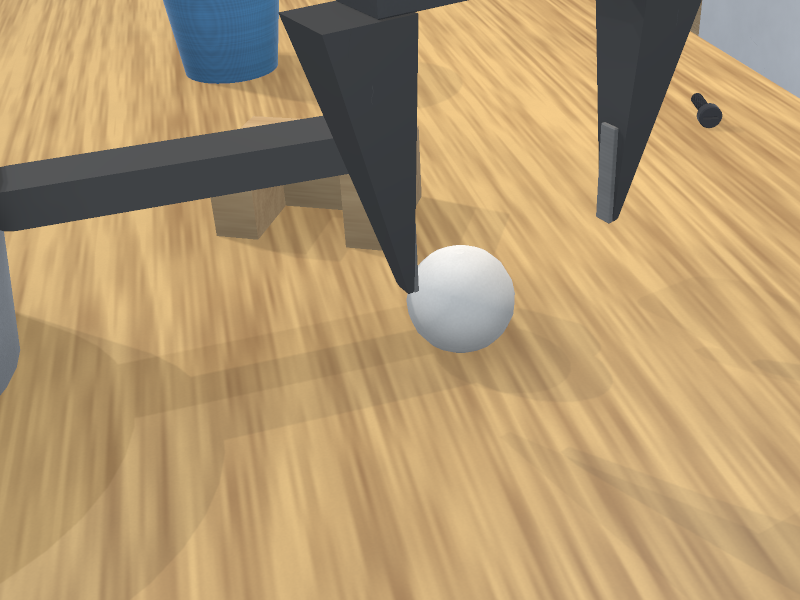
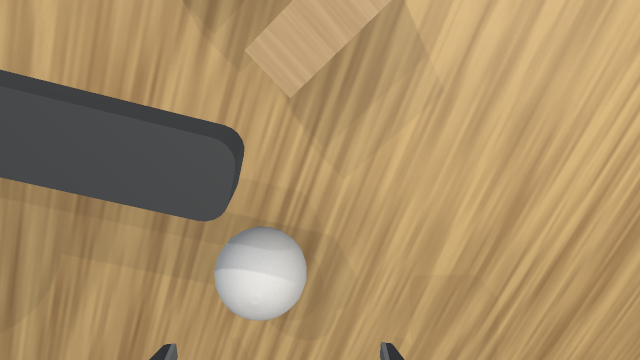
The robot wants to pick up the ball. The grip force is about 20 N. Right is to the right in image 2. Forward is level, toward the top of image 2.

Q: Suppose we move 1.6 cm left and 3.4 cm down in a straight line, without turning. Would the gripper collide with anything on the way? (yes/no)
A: no
